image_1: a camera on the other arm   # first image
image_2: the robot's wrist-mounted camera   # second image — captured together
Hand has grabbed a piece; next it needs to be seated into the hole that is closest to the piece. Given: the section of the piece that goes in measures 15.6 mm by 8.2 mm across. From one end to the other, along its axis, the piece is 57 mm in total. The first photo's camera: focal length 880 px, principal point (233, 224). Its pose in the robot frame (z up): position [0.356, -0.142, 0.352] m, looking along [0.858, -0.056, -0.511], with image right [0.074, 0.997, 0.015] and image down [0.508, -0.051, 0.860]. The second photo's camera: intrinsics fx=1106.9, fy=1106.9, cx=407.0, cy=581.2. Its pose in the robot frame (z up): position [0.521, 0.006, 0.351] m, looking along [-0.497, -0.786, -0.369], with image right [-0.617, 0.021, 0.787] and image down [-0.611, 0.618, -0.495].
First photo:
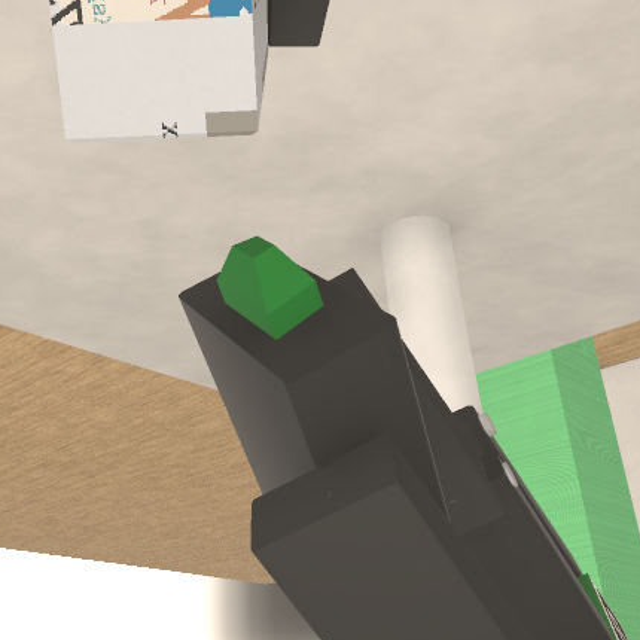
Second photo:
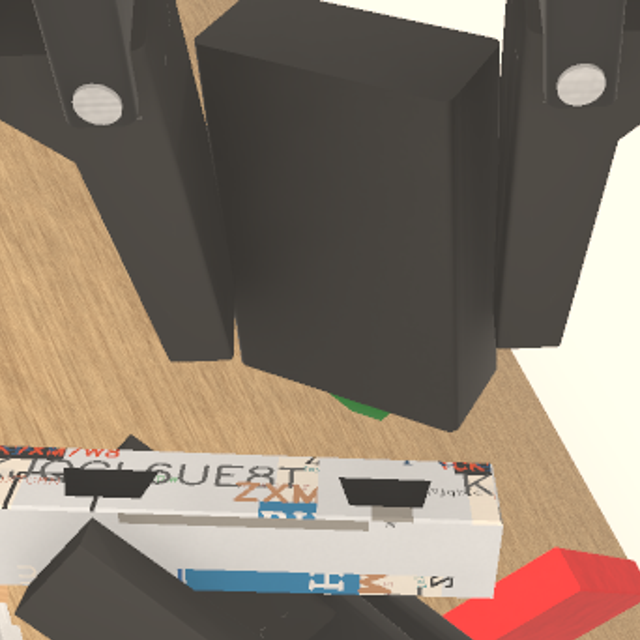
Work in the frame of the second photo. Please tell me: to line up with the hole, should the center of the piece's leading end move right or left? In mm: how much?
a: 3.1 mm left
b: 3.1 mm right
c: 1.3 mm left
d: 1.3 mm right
b

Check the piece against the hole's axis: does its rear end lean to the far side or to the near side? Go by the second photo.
near side

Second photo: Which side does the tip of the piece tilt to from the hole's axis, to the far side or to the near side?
far side

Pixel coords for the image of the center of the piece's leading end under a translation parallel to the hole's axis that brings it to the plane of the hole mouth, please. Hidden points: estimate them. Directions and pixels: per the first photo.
(246, 98)

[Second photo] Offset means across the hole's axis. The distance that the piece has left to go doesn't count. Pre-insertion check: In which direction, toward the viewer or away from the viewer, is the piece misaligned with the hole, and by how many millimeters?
Toward the viewer, 6.0 mm

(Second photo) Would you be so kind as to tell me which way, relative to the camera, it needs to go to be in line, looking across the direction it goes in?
Away from the camera

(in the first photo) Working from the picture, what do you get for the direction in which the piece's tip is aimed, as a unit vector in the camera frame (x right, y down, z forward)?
[-0.32, -0.88, -0.36]

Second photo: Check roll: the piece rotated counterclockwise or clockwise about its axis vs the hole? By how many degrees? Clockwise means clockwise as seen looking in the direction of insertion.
28° clockwise

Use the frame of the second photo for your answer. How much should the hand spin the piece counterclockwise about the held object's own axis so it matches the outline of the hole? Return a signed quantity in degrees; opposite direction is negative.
28

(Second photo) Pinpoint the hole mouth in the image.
(385, 492)

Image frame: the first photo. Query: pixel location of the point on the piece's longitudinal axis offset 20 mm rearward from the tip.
(298, 372)

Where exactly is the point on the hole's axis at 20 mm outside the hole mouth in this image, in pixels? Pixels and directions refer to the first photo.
(207, 262)

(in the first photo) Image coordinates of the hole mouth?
(196, 105)

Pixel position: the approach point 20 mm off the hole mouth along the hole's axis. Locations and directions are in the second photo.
(392, 387)

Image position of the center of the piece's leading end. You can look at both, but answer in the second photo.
(371, 408)

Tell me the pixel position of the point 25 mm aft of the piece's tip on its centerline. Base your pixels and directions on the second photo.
(362, 276)

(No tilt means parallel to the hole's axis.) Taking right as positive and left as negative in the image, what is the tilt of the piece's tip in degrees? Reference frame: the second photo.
5°

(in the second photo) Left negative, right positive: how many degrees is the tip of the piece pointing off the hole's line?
5°

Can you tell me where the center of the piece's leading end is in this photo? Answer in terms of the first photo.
(254, 246)

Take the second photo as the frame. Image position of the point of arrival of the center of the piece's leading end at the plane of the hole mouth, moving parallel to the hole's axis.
(366, 511)

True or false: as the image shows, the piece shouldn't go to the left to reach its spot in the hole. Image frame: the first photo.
False
